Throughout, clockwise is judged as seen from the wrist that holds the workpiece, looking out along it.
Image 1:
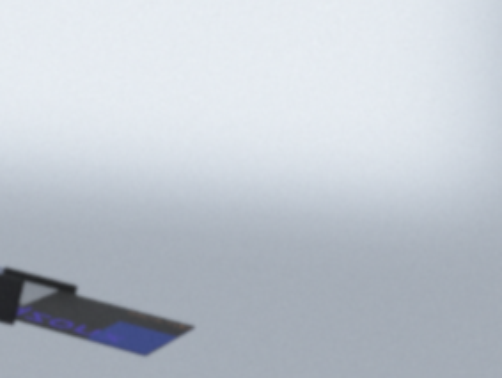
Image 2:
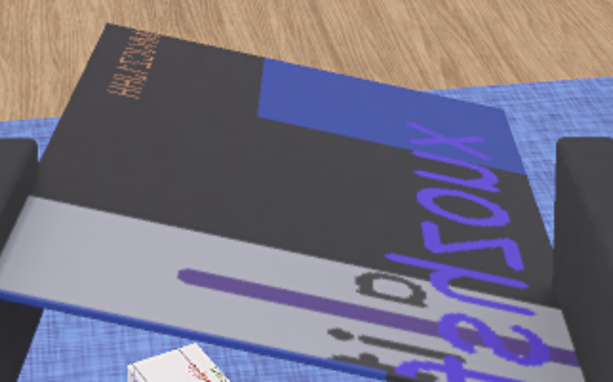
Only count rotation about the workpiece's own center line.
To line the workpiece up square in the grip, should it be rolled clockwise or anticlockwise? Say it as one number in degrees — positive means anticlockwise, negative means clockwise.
12.9
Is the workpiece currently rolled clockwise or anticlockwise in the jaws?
Clockwise
